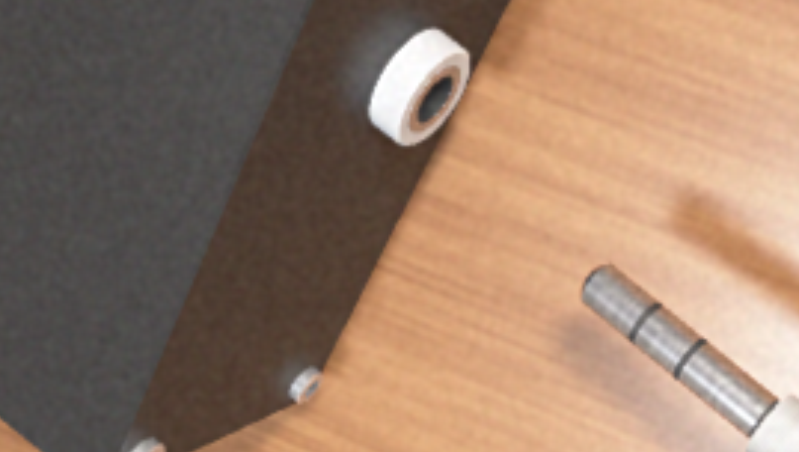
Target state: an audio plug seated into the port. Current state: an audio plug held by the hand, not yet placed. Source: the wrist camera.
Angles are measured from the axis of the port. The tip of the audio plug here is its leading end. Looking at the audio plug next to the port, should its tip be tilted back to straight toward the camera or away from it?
Its tip should be tilted back toward the camera.
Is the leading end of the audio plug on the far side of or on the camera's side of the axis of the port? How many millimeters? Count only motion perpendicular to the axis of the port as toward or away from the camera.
far side, 2.6 mm
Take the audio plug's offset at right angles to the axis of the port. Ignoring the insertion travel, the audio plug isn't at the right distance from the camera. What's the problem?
It's too far from the camera.
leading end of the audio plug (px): [592, 279]
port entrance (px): [434, 99]
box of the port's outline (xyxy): [416, 75, 453, 123]
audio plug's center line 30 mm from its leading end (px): [769, 423]
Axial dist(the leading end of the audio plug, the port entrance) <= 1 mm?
no
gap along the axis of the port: 29.7 mm
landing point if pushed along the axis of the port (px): [415, 140]
